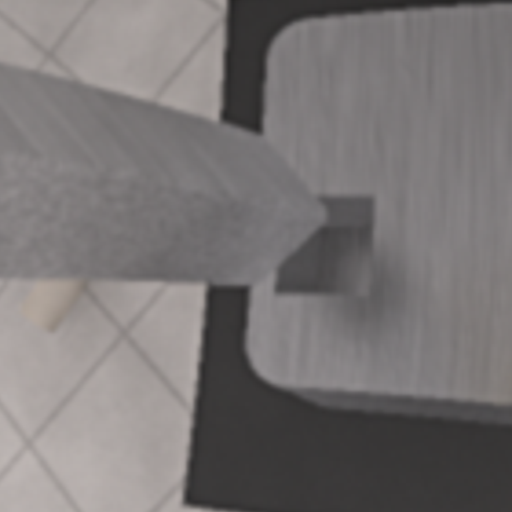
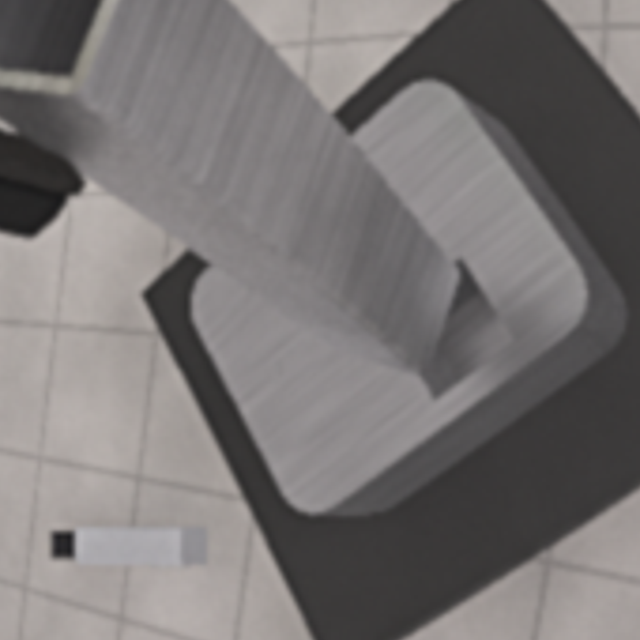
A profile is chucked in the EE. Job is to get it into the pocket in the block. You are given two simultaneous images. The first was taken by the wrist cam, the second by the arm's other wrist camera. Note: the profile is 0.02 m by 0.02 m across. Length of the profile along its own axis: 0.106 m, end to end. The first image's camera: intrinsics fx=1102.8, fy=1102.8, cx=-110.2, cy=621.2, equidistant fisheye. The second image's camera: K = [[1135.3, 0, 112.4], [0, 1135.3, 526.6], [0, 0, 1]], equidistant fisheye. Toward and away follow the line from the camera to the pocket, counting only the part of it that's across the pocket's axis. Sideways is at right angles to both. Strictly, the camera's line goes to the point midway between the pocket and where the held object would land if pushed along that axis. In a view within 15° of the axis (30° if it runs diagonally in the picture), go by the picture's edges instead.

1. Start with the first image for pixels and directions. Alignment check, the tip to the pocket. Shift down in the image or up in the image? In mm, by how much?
2 mm up

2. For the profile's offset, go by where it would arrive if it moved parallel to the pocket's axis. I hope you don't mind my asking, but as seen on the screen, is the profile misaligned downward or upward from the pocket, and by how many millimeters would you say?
Downward, 2 mm

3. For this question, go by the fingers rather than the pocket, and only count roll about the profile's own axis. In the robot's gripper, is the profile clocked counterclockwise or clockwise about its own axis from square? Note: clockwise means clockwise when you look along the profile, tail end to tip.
counterclockwise

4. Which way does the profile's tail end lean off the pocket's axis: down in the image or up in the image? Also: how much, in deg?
13° down

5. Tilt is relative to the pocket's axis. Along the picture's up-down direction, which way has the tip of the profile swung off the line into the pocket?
Upward

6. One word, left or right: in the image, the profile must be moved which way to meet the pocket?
right

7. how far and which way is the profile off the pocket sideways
2 mm left
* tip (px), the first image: (257, 210)
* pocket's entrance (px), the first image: (324, 244)
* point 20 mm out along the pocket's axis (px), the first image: (282, 213)
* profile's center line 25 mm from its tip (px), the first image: (189, 198)
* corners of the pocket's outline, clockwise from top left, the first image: (281, 197), (375, 195), (369, 296), (274, 293)
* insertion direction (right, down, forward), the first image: [0.70, 0.00, 0.72]
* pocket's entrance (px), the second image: (448, 328)
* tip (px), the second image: (391, 308)
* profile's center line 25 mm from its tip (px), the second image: (341, 260)
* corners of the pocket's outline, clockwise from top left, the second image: (385, 317), (461, 256), (514, 340), (434, 401)
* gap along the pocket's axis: 27 mm
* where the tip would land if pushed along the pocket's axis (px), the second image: (459, 329)
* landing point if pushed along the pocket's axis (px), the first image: (317, 253)
